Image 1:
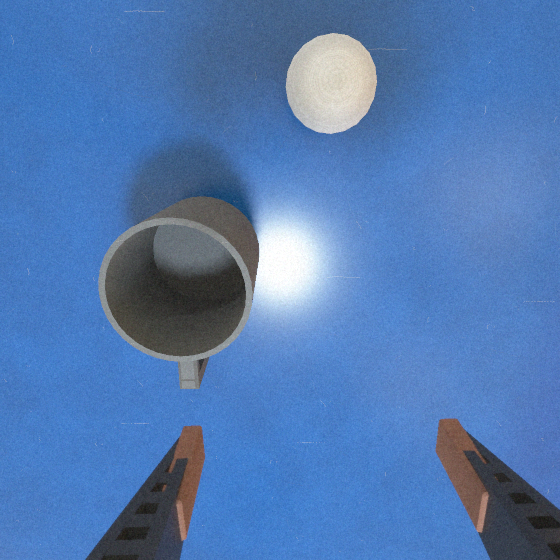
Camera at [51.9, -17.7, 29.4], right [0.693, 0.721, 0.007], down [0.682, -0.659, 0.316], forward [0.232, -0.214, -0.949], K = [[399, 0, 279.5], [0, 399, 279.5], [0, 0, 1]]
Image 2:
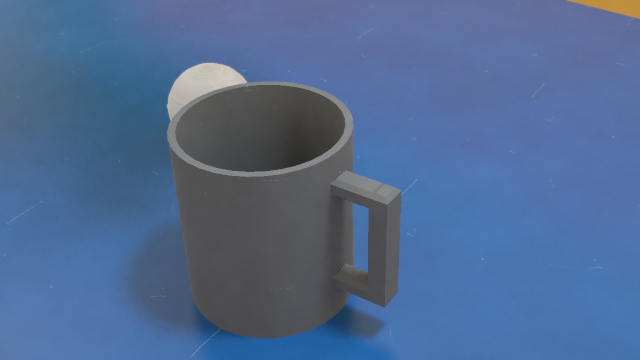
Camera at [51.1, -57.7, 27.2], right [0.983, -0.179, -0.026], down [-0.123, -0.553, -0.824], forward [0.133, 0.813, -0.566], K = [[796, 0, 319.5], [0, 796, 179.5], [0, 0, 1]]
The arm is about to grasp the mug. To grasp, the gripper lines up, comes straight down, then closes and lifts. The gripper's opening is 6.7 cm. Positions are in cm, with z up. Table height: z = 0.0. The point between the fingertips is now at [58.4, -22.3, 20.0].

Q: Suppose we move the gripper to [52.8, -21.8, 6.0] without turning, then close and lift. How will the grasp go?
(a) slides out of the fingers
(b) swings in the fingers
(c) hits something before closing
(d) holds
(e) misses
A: c

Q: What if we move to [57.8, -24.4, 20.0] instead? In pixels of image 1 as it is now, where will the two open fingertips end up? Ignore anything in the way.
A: [140, 468] and [367, 462]

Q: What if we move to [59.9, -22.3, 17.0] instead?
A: [247, 407] and [429, 402]

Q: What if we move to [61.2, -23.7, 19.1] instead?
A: [243, 494] and [444, 488]

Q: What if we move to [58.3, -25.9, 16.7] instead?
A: [152, 432] and [326, 427]

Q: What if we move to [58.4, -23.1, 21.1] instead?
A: [177, 485] and [429, 478]

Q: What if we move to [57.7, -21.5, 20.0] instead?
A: [202, 408] and [442, 402]

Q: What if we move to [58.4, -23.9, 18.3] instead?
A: [182, 432] and [381, 426]

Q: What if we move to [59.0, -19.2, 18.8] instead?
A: [294, 366] and [515, 360]
